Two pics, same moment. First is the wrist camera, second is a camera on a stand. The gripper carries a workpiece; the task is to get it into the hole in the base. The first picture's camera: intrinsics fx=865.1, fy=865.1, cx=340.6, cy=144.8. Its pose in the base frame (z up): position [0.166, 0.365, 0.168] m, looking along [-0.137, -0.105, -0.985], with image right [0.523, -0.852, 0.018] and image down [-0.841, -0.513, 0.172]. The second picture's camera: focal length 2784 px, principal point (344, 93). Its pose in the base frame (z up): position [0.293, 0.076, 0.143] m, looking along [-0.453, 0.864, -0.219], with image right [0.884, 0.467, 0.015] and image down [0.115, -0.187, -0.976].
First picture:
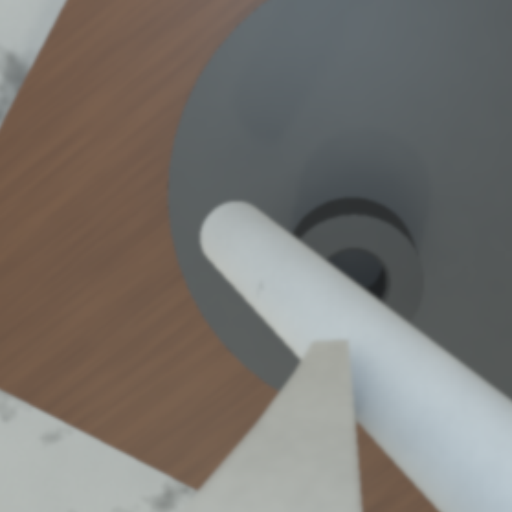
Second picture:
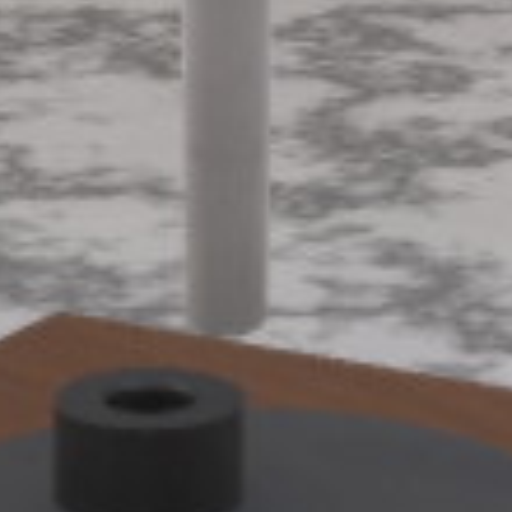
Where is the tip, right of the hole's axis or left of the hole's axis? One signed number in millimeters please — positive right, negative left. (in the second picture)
9
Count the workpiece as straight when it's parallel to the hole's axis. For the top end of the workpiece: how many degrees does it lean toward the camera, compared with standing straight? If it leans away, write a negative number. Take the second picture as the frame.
+23°
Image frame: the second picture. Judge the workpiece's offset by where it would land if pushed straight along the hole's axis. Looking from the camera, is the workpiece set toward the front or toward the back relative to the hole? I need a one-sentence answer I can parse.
It is set toward the back.
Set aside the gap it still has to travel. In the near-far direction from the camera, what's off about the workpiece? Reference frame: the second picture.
It's too far from the camera.
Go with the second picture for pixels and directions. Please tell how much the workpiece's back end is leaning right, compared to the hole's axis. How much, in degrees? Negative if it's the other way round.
-1
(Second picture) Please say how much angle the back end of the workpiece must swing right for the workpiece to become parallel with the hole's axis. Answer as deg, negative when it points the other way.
1
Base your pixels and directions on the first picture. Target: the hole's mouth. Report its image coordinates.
(353, 283)
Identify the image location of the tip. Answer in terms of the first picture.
(234, 234)
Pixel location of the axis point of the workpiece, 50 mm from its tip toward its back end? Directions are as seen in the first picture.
(383, 370)
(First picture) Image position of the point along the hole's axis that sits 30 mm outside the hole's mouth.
(361, 364)
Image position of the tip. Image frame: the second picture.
(226, 311)
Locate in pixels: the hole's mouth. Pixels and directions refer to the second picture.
(149, 397)
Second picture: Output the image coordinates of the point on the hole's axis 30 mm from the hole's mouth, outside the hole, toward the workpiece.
(149, 146)
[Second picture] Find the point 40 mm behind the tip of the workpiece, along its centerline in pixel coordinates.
(227, 40)
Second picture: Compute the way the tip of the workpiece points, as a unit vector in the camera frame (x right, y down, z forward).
[-0.02, 0.82, 0.58]
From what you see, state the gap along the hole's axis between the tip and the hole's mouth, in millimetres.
5 mm
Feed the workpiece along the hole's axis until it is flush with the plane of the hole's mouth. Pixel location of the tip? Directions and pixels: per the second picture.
(226, 348)
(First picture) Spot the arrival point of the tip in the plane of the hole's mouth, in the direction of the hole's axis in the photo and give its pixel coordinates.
(237, 226)
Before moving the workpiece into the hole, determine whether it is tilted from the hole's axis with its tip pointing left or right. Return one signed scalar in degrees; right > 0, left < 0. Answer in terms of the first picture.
-23
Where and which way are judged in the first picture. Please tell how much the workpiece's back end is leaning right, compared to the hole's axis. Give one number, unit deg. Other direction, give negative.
23
